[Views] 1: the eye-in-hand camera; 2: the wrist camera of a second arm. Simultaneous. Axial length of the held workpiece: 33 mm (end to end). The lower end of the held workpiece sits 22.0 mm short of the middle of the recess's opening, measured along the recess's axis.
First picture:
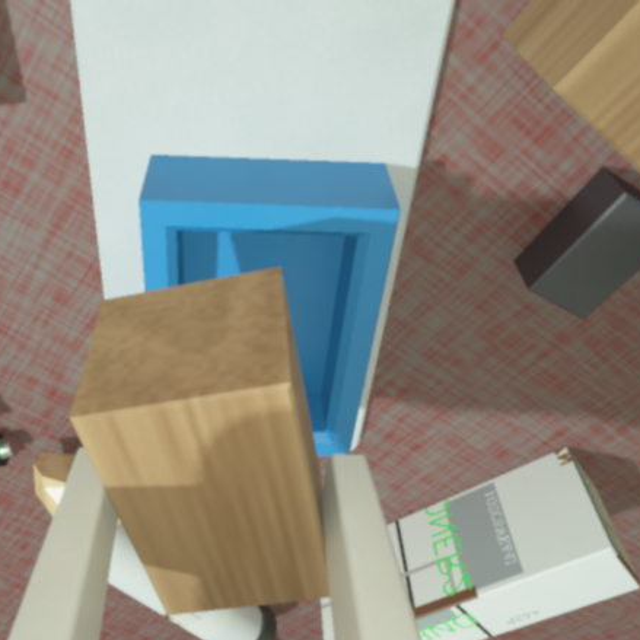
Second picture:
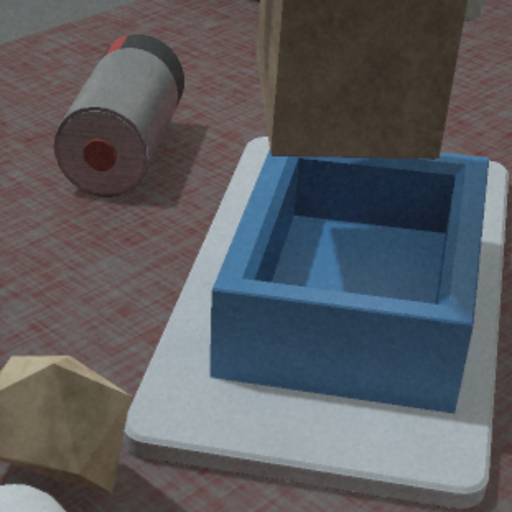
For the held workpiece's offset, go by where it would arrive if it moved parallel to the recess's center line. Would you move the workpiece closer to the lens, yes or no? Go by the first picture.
No

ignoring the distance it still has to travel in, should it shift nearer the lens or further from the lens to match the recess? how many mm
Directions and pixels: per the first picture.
further from the lens, 6.1 mm

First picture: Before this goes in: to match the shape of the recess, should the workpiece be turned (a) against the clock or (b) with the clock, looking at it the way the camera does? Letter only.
b

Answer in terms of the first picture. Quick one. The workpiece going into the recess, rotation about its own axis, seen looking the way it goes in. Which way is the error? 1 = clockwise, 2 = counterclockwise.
2

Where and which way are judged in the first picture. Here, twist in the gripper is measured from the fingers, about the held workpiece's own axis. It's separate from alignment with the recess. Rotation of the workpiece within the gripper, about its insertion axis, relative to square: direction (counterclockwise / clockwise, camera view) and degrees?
counterclockwise, 13.9°

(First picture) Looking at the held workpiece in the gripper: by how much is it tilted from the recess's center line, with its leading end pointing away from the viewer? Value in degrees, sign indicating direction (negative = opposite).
1.9

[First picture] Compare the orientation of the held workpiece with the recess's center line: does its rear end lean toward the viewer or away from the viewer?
toward
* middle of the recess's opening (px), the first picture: (259, 348)
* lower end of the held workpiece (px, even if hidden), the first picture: (222, 392)
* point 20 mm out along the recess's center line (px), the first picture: (260, 408)
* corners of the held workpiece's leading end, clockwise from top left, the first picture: (107, 300), (277, 268), (317, 467), (180, 486)
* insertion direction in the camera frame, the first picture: [0.03, -0.67, 0.74]
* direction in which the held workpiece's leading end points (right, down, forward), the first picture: [0.01, -0.65, 0.76]
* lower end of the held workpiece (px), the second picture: (339, 105)
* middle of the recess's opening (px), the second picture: (362, 217)
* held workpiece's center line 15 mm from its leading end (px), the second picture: (348, 32)
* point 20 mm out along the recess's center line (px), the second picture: (372, 130)
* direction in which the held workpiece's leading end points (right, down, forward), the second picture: [-0.02, 0.76, 0.65]
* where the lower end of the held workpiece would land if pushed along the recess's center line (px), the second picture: (330, 200)
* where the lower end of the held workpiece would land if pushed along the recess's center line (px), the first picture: (225, 326)

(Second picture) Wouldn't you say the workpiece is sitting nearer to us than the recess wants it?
No

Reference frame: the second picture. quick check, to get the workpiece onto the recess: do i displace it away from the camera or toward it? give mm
toward the camera, 6.5 mm
